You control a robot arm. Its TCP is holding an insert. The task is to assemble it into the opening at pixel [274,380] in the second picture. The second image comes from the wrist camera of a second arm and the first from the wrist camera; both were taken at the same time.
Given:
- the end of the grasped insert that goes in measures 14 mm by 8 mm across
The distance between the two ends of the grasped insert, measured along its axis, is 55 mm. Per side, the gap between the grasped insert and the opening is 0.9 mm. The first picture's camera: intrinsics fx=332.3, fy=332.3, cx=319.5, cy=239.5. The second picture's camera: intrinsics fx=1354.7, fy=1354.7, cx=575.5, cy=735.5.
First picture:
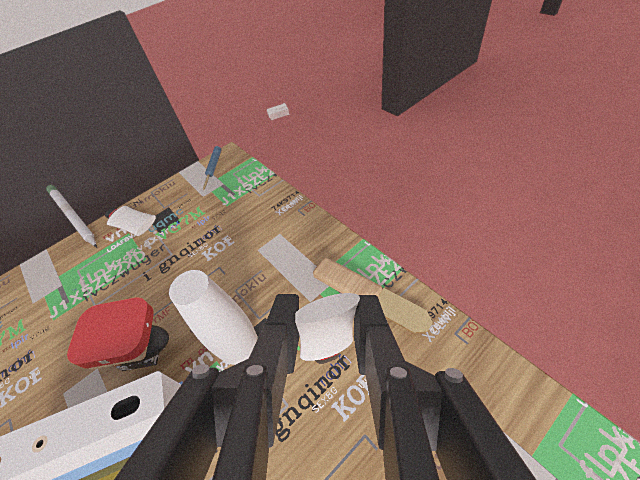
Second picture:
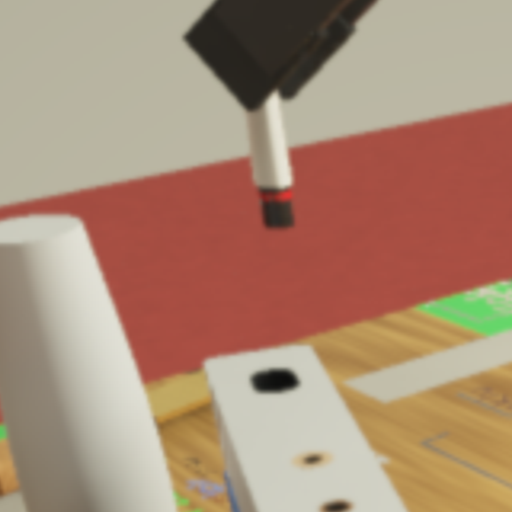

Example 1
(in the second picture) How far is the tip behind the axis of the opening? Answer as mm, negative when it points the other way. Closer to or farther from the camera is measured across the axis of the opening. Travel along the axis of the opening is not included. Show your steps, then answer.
The second picture: tip at (279,225), opening at (274,380)
The first picture: tip at (326,355), opening at (125,407)
Let g be the gap along the axis, d the offset away from the second picture's camera, and s the offset to the right in the second picture
s ≈ 7.1 mm
In the second picture it looks 40.0 mm out along the axis: 0.94 g + 0.33 d = 40.0
In the first picture it looks -76.9 mm out along the axis: 0.59 g - 0.69 d - 0.43 s = -76.9
Solving: g = 3.8 mm, d = 110.3 mm
=> 110.3

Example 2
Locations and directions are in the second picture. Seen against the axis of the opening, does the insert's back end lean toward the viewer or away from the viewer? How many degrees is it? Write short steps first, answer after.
If it were straight, the insert would be seen about 76° from end-on
It's seen about 82° from end-on
Its back end leans 82 - 76 = 6° away from the viewer, so its tip points toward the viewer
=> away, 6°

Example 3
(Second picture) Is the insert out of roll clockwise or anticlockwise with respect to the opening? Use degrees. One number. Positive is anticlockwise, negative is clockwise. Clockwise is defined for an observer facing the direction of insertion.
-2

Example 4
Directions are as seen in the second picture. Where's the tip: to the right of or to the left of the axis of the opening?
right

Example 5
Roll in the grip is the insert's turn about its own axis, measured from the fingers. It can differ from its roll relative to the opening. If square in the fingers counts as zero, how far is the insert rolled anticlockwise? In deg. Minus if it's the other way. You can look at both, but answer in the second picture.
21
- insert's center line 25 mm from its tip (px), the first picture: (326,336)
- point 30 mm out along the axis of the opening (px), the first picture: (88,393)
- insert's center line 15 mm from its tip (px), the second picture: (270,165)
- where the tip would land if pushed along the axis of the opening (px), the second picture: (281,239)
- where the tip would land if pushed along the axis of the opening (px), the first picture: (327,357)

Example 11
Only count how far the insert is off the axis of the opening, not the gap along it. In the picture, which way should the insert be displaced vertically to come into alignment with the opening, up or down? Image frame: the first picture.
Down

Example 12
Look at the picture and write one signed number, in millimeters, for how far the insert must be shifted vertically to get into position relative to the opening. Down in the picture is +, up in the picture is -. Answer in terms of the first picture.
+22.3 mm
